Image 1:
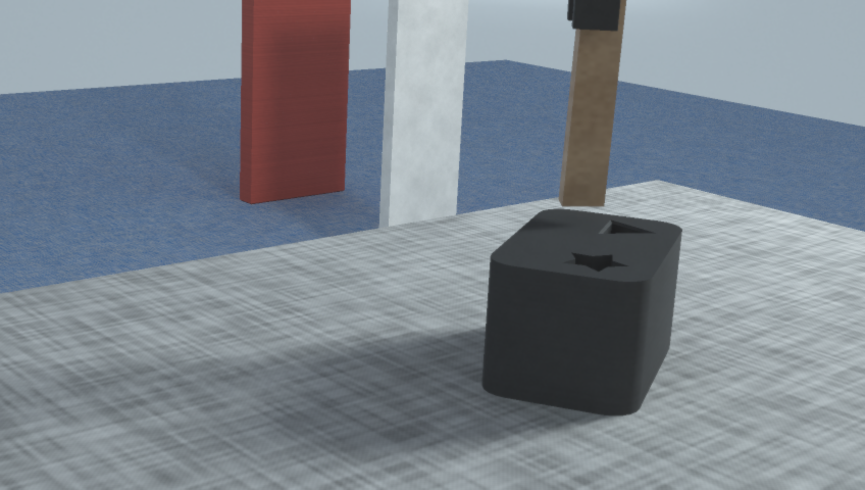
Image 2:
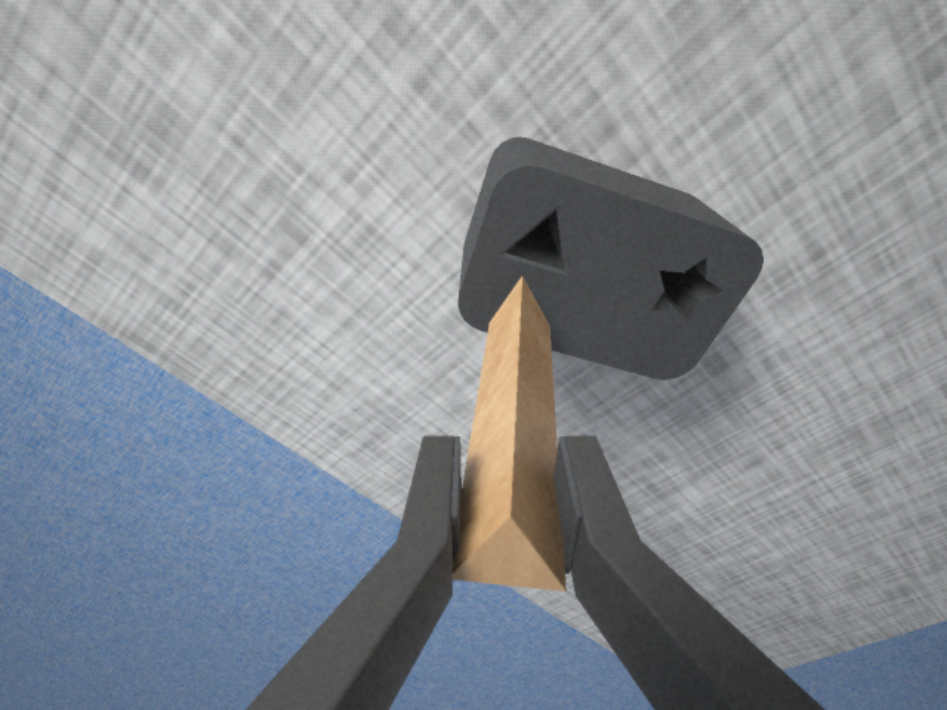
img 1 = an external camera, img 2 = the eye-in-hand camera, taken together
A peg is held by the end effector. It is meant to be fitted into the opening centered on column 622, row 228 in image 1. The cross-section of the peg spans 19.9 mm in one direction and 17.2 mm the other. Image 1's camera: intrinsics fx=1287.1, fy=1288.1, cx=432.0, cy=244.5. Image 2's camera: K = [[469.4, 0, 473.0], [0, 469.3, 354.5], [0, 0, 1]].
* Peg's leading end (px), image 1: (574, 204)
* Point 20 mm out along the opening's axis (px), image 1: (626, 178)
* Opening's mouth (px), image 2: (542, 246)
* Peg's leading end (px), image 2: (520, 308)
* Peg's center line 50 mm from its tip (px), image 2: (515, 404)
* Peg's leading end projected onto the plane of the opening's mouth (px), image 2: (519, 298)
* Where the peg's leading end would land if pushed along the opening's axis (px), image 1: (573, 222)

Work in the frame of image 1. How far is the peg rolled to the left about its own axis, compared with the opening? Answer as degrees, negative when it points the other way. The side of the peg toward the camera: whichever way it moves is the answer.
-17.2

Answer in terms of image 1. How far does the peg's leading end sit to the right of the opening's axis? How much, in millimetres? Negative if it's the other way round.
-19

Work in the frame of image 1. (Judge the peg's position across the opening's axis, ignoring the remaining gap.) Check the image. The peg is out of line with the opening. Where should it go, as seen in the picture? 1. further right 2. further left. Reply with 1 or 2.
1

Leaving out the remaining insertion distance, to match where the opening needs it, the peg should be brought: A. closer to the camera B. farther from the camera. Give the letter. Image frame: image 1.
A

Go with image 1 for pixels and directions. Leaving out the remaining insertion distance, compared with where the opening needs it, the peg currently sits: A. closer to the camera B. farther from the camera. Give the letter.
B

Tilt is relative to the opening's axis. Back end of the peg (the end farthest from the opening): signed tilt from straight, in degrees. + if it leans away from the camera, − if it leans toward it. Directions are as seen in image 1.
5.2°
